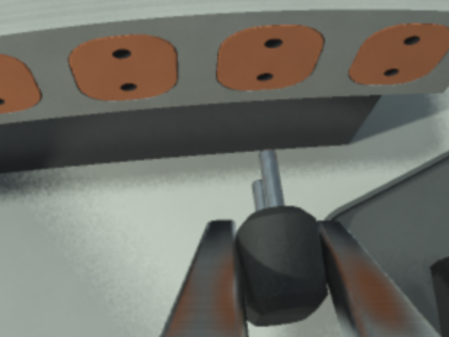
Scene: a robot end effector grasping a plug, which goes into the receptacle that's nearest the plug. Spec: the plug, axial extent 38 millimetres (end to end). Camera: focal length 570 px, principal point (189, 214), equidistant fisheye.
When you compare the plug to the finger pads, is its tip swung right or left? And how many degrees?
Left, 6°

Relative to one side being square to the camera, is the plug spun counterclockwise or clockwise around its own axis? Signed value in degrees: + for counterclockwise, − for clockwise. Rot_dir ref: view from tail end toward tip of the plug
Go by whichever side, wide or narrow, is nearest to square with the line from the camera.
-10

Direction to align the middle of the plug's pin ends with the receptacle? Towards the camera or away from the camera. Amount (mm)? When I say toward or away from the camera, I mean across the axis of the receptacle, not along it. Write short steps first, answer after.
Tip at (262, 167), receptacle at (269, 61)
Gap along the axis ≈ 33.0 mm
Pushed straight in, it lands at (246, 55)
Its miss has a component of 8.8 px towards the camera
Scale that way ≈ 1.77 px/mm
Offset = 8.8 / 1.77 = 5.0 mm
Answer: Away, 5.0 mm

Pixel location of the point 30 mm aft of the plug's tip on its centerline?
(279, 284)

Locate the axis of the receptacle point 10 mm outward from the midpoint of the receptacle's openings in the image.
(274, 92)

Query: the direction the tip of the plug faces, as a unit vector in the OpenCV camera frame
[-0.10, -0.94, 0.32]

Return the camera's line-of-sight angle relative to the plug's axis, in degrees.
67°

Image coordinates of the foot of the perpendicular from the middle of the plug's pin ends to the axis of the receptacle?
(286, 170)
